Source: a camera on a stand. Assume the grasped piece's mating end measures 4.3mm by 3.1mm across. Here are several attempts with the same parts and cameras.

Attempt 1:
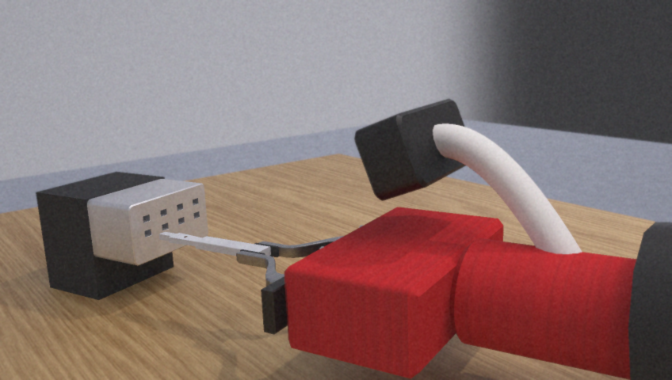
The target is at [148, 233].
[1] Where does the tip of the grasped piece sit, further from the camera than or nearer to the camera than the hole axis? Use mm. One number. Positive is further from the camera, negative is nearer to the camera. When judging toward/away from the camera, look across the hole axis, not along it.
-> 0.0
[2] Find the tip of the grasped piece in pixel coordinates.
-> [162, 235]

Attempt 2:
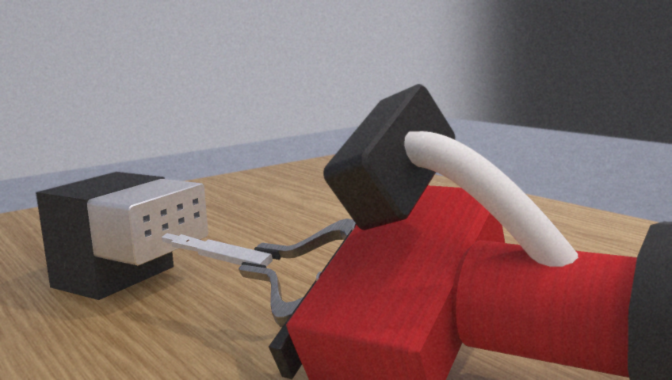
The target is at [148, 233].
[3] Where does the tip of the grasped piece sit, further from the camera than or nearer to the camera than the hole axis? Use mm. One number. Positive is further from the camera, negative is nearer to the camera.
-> +1.3
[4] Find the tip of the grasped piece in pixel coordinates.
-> [164, 237]

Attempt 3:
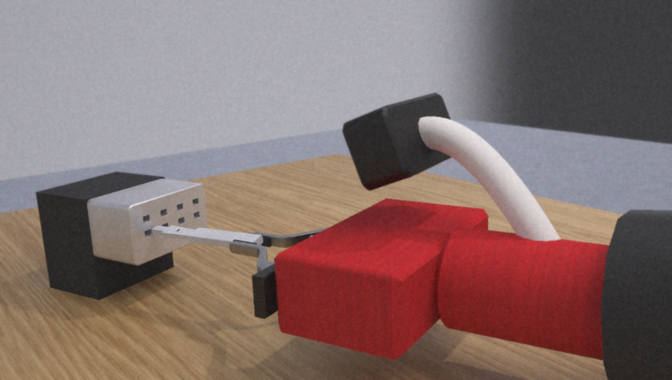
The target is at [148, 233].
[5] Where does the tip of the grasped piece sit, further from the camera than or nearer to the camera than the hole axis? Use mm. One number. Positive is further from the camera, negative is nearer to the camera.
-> +3.4
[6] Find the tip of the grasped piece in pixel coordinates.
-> [154, 229]

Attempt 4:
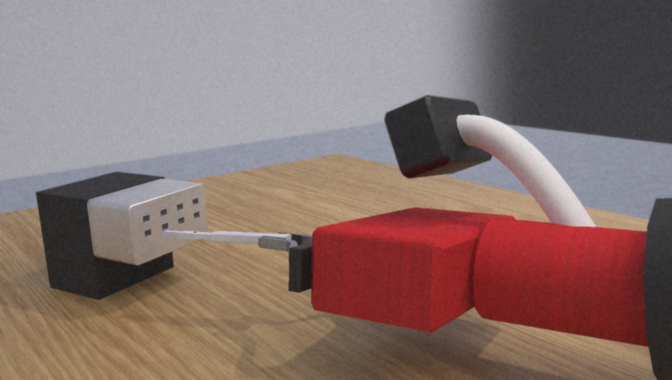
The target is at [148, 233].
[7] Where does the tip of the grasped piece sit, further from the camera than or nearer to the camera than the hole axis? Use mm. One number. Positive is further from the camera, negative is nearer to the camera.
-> -1.8
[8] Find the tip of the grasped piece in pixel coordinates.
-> [165, 233]

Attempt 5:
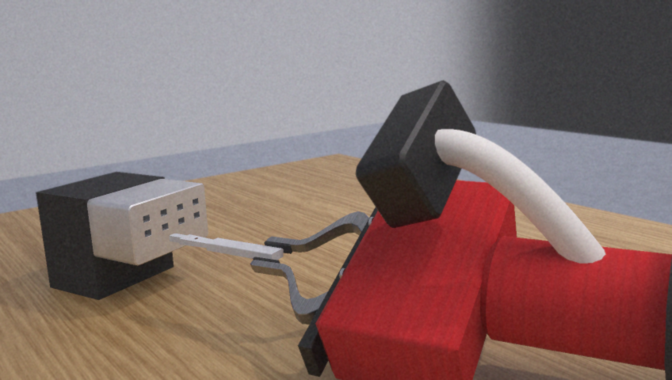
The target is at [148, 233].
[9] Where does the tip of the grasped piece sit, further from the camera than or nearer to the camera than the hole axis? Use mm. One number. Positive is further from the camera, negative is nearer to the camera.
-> -0.1
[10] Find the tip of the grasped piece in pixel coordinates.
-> [172, 237]

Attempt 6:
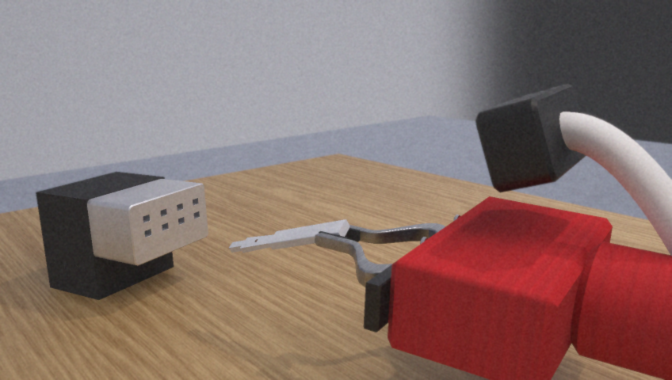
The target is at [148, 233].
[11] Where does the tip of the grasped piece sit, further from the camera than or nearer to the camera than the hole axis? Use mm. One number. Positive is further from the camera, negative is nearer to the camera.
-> +1.1
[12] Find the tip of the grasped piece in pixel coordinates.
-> [232, 247]
